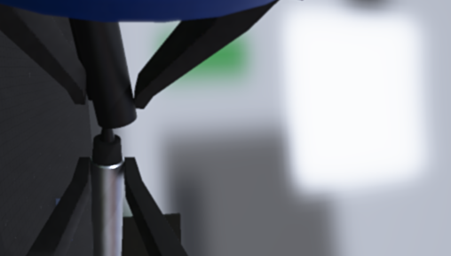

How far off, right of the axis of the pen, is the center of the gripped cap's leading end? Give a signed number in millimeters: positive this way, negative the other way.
5
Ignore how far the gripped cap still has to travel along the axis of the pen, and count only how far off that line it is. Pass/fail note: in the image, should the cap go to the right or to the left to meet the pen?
To the left
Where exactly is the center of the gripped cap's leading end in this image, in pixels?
(117, 120)
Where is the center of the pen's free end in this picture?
(107, 125)
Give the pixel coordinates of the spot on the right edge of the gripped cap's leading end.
(137, 116)
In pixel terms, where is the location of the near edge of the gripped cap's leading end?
(117, 128)
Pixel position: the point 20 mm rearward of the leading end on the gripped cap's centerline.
(108, 79)
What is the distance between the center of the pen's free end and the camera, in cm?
16.9 cm
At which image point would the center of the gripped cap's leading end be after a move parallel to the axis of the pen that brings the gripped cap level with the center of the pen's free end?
(117, 123)
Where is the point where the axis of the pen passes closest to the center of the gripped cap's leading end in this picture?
(107, 121)
